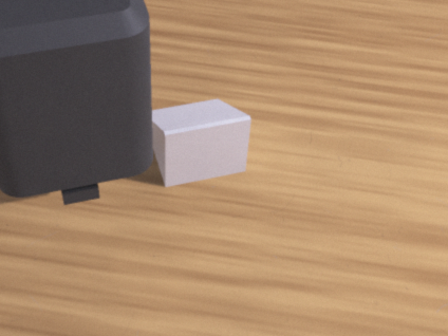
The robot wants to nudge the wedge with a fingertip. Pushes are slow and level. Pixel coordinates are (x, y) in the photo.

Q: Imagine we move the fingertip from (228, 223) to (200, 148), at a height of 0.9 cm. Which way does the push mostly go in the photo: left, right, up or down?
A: up

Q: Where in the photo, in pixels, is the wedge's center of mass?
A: (196, 135)

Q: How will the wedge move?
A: It slides along with almost no turn.
